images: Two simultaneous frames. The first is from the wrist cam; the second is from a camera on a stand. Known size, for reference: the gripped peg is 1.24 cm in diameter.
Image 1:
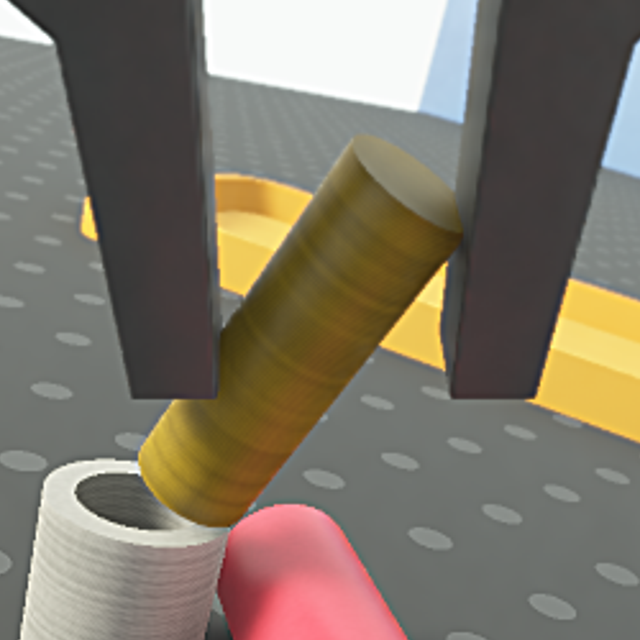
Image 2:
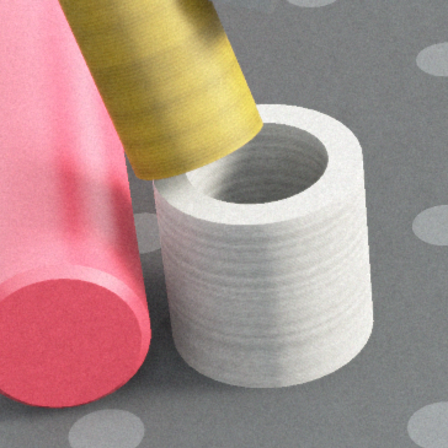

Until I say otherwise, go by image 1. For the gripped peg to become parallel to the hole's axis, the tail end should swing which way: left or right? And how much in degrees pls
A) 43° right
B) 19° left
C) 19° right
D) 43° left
B

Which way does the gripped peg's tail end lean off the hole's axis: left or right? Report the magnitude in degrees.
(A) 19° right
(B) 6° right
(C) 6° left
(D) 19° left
A

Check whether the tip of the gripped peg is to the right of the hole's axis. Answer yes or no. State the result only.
Yes

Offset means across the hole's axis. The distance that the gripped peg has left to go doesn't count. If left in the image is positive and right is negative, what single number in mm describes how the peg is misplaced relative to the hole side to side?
-4.9 mm

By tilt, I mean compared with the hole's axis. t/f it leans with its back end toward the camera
true

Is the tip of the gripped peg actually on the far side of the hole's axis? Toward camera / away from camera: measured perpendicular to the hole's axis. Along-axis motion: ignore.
Yes

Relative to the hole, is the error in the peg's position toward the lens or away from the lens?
Away from the lens
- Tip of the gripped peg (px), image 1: (192, 481)
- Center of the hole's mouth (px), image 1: (139, 500)
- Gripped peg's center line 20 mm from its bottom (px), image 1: (299, 337)
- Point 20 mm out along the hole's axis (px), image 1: (176, 310)
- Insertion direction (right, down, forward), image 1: [-0.23, 0.88, 0.41]
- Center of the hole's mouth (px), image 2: (256, 162)
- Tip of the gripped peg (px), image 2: (199, 147)
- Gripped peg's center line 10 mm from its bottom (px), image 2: (155, 47)
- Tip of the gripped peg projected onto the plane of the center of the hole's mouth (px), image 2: (201, 172)
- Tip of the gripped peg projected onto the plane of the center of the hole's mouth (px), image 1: (187, 504)
